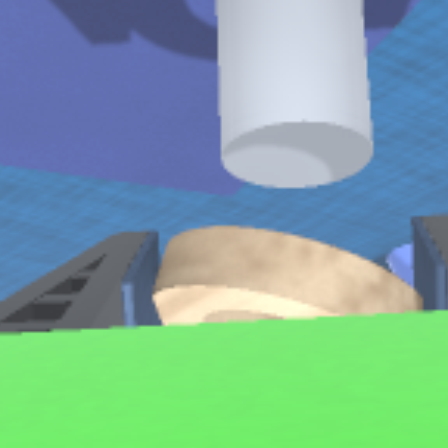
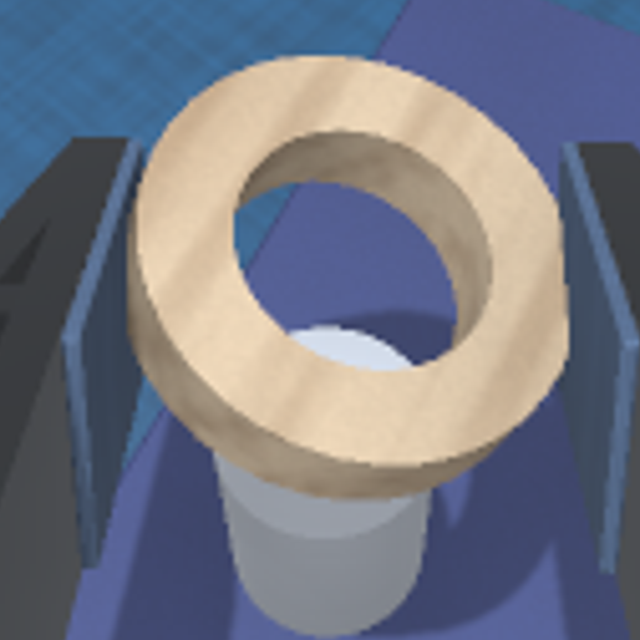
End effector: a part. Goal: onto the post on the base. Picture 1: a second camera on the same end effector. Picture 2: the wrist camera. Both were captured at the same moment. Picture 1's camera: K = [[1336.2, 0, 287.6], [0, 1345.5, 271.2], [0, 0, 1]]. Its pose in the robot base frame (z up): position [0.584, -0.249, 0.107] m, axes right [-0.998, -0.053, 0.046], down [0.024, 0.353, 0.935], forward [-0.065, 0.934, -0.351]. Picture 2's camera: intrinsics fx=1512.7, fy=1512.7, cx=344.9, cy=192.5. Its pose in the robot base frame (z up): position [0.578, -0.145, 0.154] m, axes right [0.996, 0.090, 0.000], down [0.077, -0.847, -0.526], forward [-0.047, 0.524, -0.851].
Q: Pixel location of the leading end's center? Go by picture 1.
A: (296, 284)

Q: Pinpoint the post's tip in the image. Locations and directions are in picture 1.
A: (297, 156)

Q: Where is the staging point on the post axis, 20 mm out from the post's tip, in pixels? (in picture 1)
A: (305, 305)

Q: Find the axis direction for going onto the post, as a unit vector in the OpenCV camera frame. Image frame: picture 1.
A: [-0.05, -0.94, 0.35]

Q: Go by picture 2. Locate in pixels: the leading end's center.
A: (335, 292)

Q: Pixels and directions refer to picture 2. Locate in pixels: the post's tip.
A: (324, 429)

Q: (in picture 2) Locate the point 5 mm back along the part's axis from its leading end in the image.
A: (354, 262)

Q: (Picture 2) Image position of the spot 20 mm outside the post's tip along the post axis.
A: (321, 323)

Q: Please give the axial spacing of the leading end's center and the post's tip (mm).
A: 15 mm

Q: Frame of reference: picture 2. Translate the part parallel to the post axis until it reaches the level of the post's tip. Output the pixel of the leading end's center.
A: (336, 375)

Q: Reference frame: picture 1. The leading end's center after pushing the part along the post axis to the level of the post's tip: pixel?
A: (291, 173)

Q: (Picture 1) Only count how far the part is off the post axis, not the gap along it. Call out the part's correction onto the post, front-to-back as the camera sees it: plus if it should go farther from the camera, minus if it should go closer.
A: -5 mm

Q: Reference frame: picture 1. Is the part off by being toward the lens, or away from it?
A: Away from the lens, 5 mm.

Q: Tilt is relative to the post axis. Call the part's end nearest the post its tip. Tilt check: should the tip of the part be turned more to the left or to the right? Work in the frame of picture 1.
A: left

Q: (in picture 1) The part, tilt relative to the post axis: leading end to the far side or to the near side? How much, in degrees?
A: Near side, 0.3°

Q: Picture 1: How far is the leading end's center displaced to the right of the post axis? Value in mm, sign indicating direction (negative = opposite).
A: -1
